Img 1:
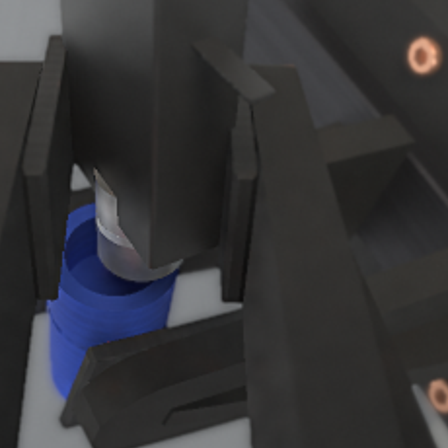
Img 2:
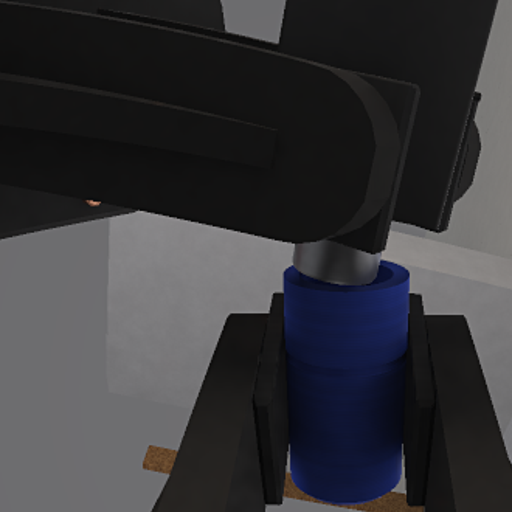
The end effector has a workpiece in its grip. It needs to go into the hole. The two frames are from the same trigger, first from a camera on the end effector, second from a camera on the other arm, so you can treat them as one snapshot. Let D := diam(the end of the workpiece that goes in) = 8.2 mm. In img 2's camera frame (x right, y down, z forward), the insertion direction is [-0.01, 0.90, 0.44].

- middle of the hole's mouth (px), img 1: [114, 253]
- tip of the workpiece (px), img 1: [141, 250]
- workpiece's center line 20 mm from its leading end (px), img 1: [143, 69]
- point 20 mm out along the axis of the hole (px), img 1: [128, 104]
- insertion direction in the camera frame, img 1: [-0.07, 0.65, 0.75]
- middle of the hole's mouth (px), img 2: [346, 272]
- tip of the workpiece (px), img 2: [333, 270]
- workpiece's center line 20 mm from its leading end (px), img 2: [376, 63]
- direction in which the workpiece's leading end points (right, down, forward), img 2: [-0.20, 0.88, 0.44]
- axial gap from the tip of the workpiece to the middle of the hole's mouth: 1 mm
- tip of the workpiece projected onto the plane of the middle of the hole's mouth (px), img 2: [333, 279]
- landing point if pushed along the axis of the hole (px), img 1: [141, 255]

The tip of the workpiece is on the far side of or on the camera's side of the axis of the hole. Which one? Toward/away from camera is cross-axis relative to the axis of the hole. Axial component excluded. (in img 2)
camera's side

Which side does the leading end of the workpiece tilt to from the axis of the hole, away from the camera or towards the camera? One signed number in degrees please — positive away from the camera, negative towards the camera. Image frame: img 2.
1

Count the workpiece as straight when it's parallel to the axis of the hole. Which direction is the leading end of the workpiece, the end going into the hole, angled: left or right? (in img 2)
left

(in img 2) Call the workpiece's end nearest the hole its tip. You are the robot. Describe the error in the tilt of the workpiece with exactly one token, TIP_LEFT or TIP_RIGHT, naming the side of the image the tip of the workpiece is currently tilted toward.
TIP_LEFT

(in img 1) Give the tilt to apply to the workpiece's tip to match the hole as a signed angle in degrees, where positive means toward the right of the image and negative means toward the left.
-5°

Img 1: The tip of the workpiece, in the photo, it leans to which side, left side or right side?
right
